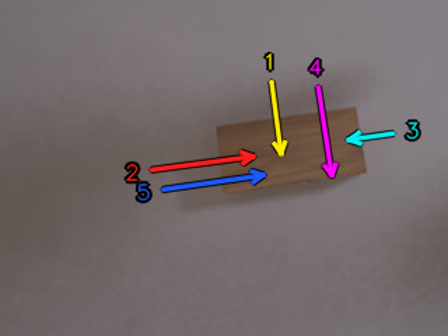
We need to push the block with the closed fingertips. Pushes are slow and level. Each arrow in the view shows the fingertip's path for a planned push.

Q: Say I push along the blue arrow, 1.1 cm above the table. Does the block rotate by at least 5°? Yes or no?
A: Yes

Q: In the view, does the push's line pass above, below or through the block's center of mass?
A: Below it

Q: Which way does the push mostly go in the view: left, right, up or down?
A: right

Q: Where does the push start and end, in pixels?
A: From (163, 189) to (263, 175)
